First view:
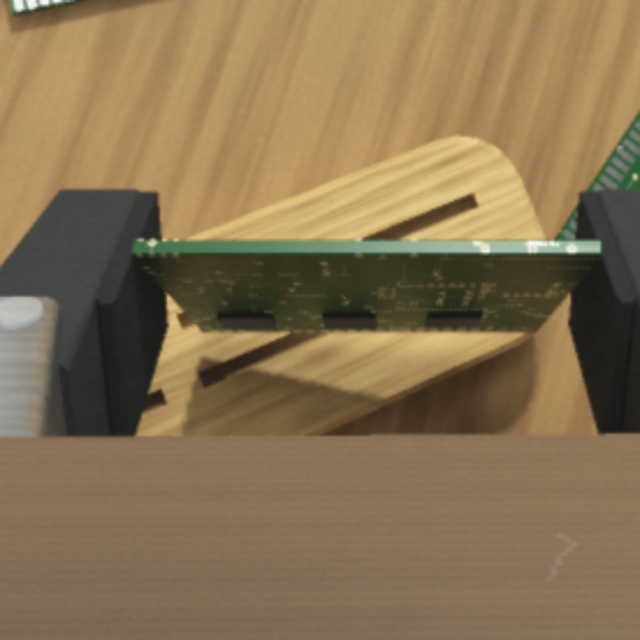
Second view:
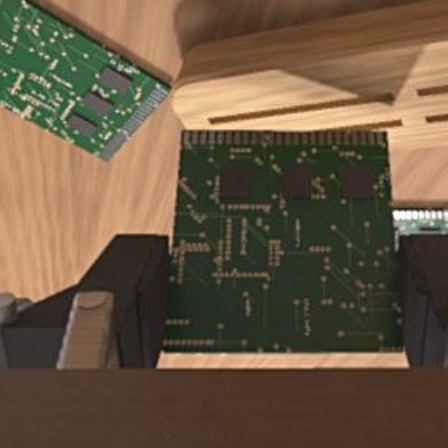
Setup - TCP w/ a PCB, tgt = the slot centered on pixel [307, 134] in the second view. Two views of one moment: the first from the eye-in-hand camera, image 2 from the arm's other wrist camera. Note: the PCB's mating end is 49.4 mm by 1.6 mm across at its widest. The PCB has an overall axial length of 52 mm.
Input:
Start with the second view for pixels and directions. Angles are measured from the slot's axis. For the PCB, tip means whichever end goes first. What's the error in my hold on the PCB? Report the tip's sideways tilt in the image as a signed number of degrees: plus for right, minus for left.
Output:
-12°
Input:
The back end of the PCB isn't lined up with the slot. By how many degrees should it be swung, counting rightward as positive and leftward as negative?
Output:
-12°
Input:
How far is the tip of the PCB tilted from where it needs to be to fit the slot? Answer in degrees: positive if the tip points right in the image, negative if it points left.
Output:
-12°
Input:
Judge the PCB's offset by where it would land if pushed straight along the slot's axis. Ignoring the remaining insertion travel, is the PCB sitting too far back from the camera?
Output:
No.
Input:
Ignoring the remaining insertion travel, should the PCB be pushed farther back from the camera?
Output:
Yes.
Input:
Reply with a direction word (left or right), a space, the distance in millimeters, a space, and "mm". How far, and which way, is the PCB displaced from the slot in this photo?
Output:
left 5.8 mm
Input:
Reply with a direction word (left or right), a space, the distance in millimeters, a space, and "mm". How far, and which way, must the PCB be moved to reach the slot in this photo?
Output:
right 5.8 mm
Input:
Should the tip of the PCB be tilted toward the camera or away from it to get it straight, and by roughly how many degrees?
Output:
Away from the camera, 11°
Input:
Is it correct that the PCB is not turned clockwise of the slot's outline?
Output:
No
